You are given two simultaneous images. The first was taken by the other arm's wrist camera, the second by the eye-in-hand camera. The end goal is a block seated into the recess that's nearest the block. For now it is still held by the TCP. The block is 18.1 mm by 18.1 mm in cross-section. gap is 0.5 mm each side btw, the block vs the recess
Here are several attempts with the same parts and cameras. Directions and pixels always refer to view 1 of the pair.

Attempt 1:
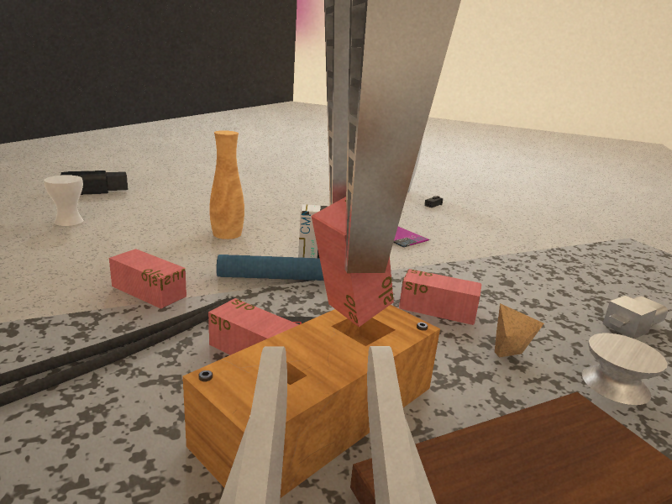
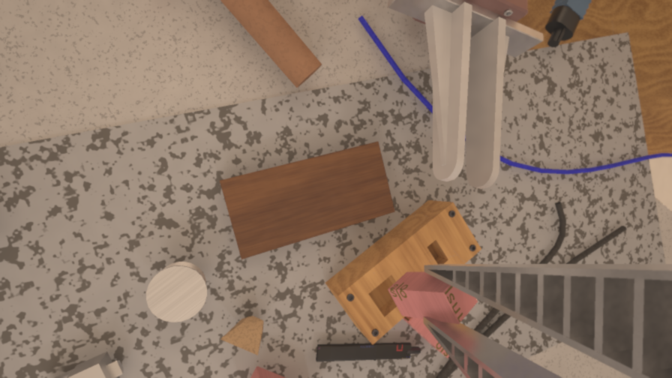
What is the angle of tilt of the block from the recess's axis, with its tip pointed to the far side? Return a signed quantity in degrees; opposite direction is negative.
16

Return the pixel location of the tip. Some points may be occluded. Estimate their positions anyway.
(361,304)

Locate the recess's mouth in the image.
(363,328)

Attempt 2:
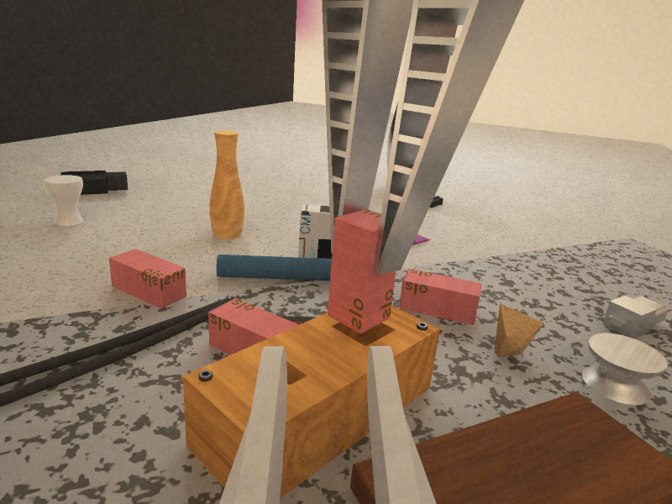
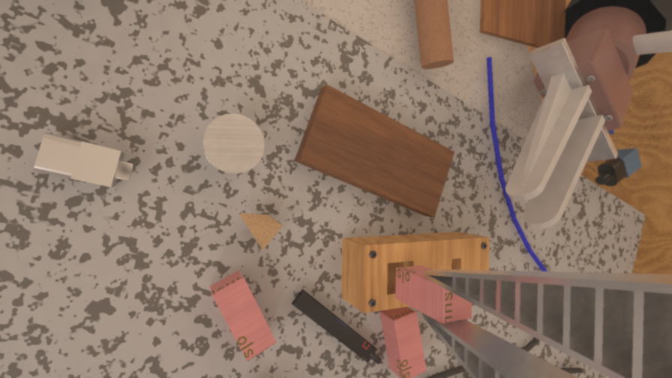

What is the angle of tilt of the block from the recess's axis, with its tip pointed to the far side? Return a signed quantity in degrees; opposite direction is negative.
0

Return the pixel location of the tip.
(358,318)

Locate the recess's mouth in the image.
(363,328)

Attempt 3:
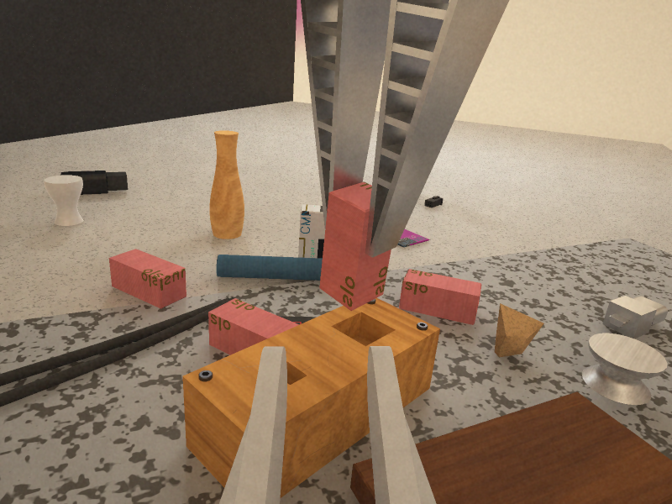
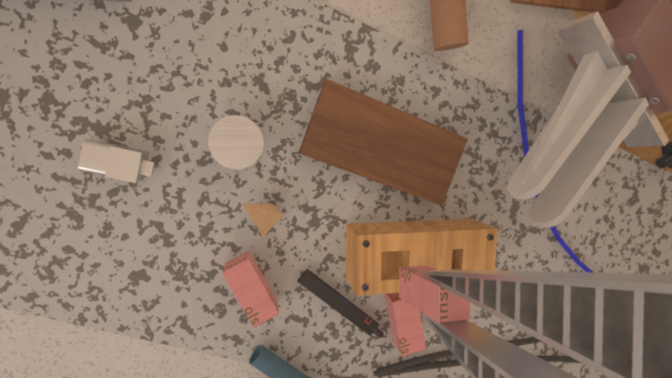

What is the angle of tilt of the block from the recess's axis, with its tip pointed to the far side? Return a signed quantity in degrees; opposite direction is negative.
9

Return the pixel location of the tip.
(351,292)

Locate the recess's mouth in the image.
(363,328)

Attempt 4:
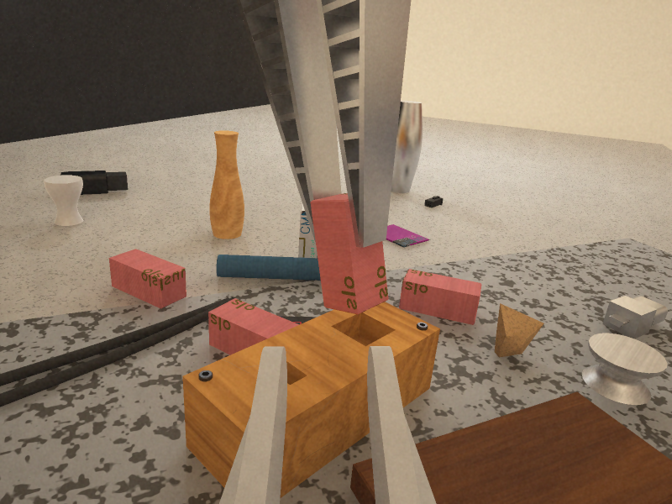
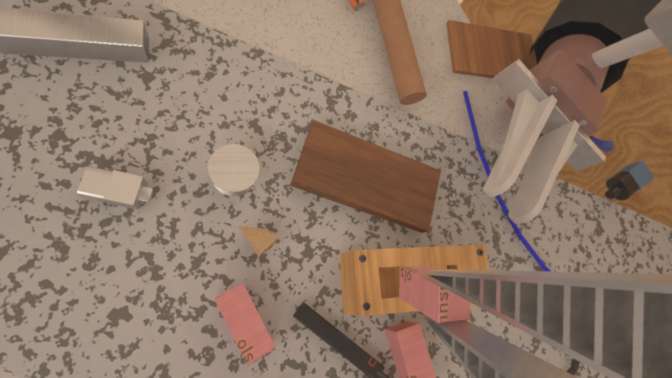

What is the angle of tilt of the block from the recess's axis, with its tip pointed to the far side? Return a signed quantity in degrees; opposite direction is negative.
-9

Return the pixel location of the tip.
(356,304)

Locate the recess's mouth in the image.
(363,328)

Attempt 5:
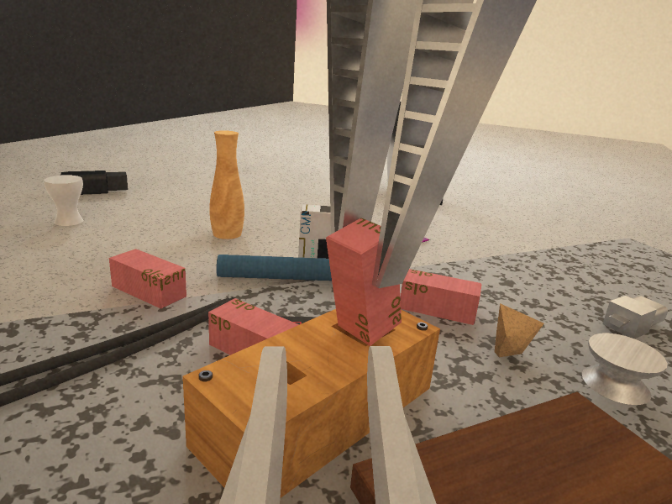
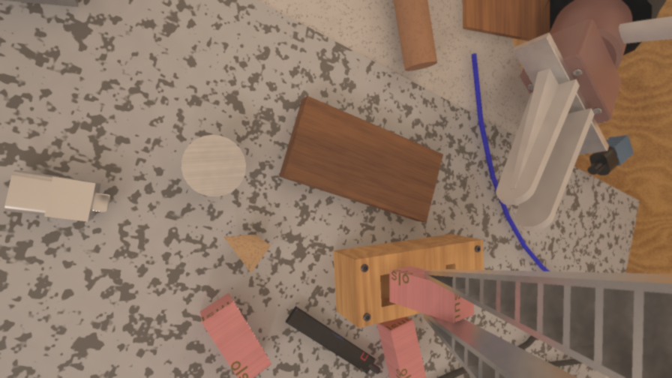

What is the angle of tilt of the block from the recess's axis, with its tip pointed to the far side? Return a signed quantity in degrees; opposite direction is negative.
11

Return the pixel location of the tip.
(369,325)

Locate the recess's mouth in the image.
(363,328)
